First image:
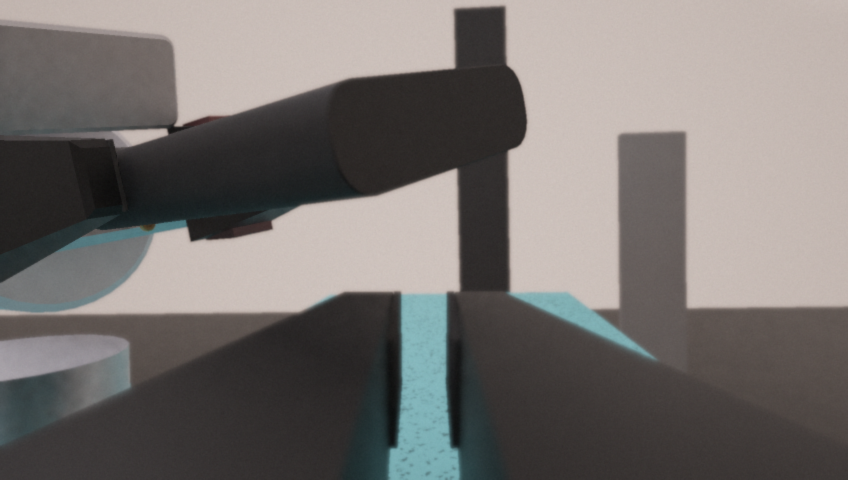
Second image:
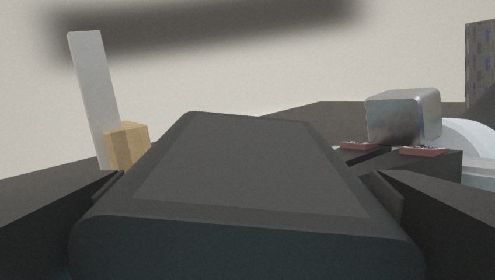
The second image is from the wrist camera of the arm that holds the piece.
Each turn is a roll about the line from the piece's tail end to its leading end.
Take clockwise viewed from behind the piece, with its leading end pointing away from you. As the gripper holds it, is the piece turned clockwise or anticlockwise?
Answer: clockwise

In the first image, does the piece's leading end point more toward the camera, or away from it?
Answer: toward

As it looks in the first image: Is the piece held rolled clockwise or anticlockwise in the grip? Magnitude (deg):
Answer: 5 degrees anticlockwise

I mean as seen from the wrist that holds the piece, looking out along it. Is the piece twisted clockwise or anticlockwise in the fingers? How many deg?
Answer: 5 degrees clockwise

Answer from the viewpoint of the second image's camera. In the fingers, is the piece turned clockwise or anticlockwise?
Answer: clockwise
